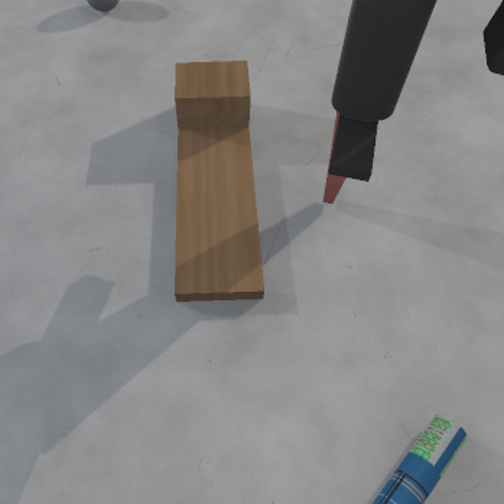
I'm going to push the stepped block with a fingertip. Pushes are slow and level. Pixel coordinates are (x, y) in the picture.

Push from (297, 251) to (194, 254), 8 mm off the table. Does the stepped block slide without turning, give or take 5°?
No
